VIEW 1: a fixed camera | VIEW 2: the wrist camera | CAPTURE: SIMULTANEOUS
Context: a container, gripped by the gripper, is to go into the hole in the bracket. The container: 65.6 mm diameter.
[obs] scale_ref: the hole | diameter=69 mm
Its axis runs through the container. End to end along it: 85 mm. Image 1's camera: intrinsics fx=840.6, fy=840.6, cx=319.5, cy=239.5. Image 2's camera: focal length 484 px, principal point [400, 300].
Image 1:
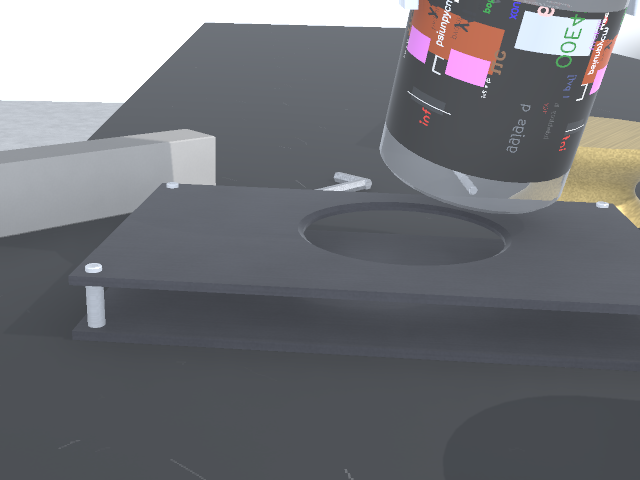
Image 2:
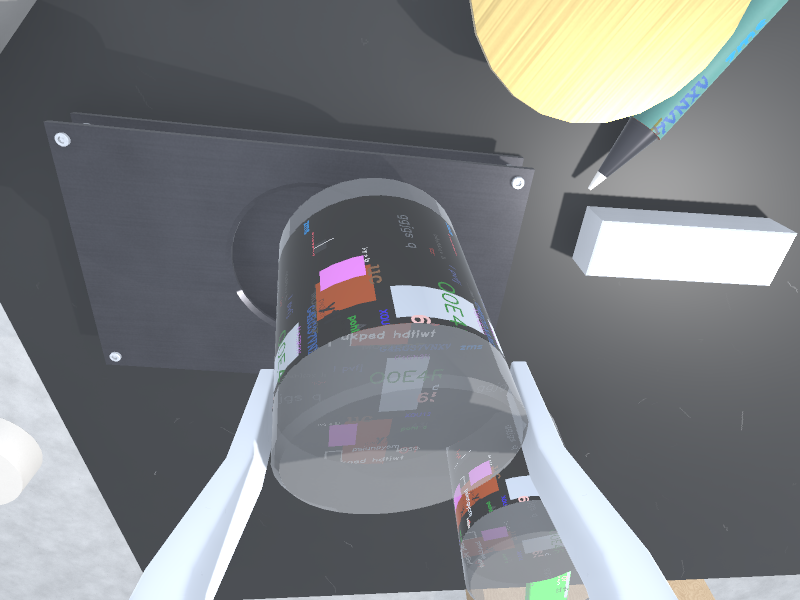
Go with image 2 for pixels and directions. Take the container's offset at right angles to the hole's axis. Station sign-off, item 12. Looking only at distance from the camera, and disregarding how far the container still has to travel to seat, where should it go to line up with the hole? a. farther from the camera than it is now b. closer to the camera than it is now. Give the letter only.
a
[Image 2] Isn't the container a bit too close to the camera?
Yes
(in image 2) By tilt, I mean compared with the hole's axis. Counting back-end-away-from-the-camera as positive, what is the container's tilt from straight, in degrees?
12 degrees
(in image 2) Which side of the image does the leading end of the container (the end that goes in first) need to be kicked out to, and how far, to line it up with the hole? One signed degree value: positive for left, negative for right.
-10°
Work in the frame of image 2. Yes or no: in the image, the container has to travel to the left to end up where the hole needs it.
Yes
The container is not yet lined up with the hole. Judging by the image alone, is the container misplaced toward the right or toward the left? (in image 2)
Toward the right
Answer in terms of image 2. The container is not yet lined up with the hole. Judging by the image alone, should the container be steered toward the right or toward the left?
Toward the left
